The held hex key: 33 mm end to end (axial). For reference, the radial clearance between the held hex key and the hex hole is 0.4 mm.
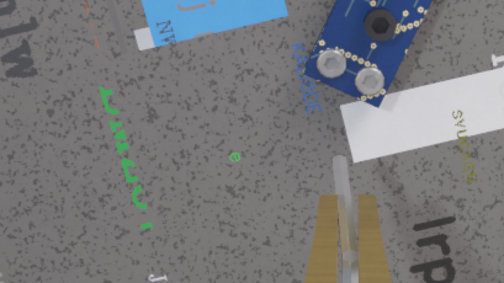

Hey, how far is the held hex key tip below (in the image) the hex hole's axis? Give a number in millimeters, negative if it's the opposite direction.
+28.9
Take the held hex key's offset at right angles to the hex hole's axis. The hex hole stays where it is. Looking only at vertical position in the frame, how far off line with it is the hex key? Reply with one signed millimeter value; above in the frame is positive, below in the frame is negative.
-28.9 mm
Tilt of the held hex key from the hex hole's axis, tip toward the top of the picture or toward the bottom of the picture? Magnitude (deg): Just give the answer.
19° up
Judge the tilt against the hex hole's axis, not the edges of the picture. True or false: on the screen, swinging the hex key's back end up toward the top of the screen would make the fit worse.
False
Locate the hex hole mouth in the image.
(380, 25)
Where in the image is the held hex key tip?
(339, 160)
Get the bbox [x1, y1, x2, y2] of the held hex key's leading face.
[332, 154, 346, 166]
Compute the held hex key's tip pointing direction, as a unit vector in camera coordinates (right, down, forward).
[-0.08, -0.47, 0.88]
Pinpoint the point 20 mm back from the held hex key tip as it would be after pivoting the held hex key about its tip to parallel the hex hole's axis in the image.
(340, 193)
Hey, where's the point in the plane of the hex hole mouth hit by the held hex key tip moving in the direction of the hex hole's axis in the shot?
(338, 145)
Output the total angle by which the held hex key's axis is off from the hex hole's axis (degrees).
19
